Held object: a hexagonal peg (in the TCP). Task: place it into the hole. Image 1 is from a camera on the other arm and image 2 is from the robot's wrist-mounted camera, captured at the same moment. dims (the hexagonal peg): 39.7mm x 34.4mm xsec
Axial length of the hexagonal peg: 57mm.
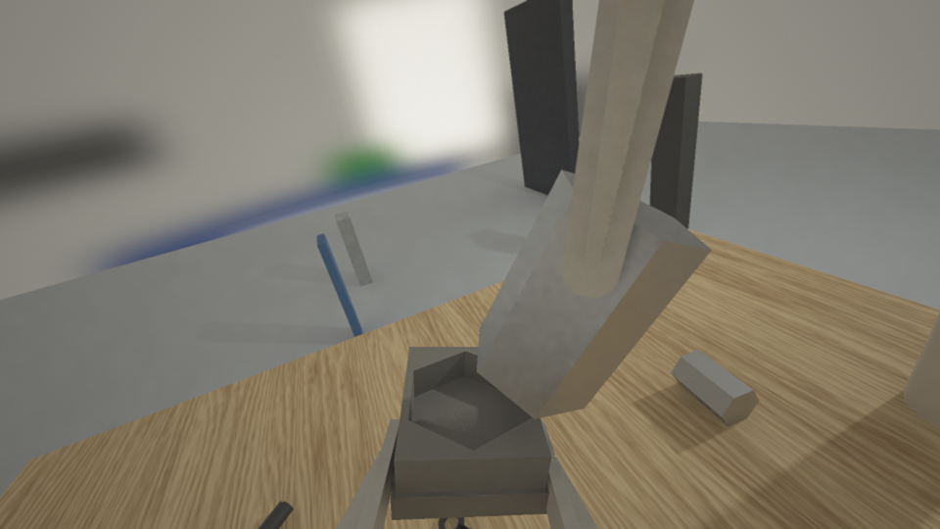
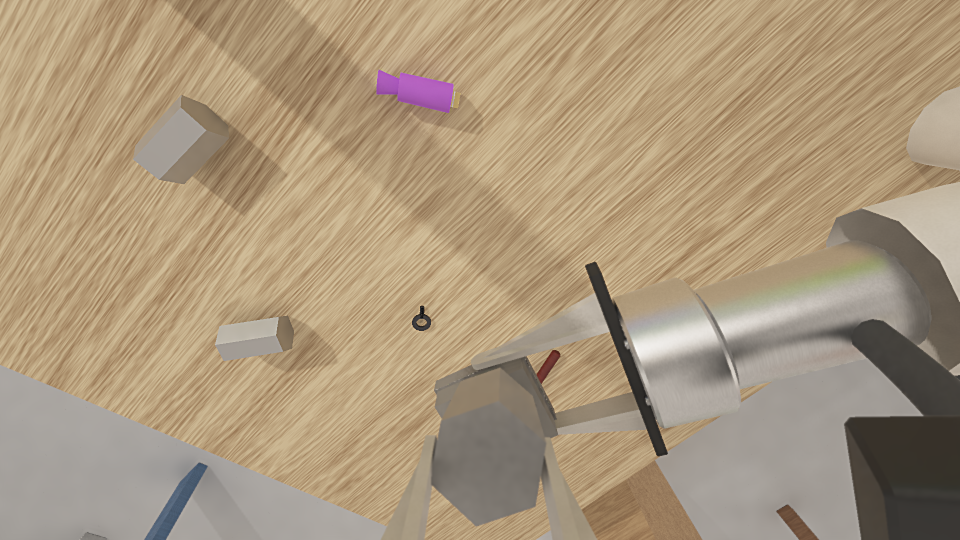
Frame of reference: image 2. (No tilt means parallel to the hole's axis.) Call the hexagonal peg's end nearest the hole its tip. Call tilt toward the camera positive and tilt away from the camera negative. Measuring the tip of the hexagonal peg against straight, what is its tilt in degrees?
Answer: -19°

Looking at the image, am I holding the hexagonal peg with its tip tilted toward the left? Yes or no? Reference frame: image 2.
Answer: No

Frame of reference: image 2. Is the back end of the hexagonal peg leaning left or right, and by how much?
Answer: Left, 2°

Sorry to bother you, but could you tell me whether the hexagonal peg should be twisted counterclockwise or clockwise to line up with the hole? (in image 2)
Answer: Counterclockwise

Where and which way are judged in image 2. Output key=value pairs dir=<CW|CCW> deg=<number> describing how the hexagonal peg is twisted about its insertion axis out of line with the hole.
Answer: dir=CW deg=7

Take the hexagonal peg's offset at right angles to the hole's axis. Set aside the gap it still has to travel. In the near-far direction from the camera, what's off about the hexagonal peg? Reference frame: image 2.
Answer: It's too near the camera.
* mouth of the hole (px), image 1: (468, 392)
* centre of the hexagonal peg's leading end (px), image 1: (528, 366)
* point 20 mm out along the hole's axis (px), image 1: (471, 345)
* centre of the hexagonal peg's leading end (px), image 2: (492, 409)
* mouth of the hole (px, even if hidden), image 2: (497, 421)
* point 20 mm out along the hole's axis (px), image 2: (498, 448)
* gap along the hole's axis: 1.61 cm
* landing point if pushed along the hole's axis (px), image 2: (491, 390)
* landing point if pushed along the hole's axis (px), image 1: (523, 404)

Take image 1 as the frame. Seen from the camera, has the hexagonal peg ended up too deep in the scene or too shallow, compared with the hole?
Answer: Too shallow

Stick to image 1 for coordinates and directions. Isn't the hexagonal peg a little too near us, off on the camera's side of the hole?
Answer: Yes
